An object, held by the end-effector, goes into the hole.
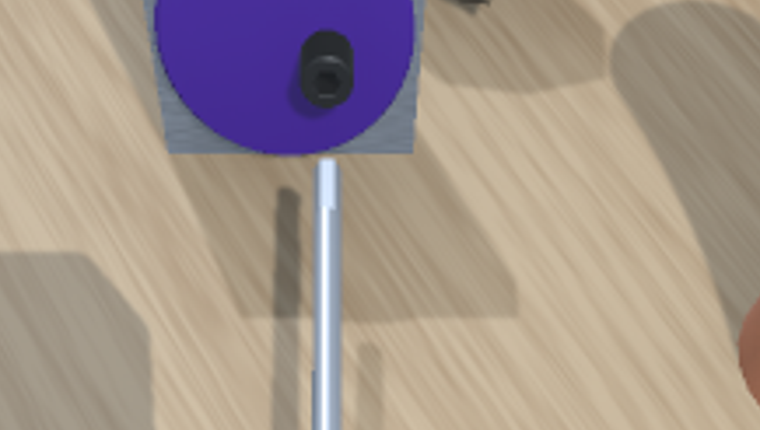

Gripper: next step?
It's lined up and straight, so guide it straight in.
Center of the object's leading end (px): (327, 168)
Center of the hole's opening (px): (326, 84)
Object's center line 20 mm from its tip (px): (327, 272)
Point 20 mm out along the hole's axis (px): (326, 182)
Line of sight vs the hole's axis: 38.2°
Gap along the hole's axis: 17.2 mm
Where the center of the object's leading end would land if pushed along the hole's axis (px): (327, 84)
